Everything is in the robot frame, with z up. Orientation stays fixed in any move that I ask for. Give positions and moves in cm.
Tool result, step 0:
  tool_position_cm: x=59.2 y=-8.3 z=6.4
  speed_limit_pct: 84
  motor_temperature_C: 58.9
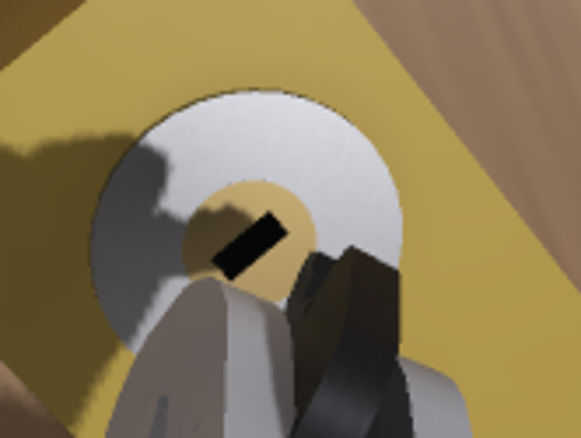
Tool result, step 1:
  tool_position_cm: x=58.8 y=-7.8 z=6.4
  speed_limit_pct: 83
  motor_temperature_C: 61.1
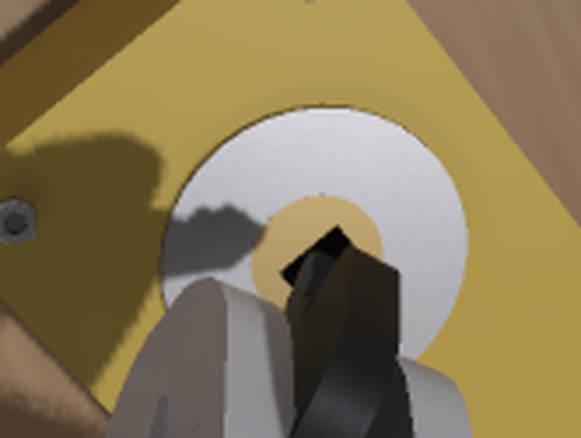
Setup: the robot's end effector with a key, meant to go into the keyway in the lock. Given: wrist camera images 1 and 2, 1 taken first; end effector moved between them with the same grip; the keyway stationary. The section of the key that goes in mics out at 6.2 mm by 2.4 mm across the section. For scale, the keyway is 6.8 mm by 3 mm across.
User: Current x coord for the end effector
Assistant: 58.8

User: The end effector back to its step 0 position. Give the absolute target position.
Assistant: x=59.2 y=-8.3 z=6.4

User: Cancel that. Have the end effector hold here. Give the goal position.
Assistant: x=58.8 y=-7.8 z=6.4
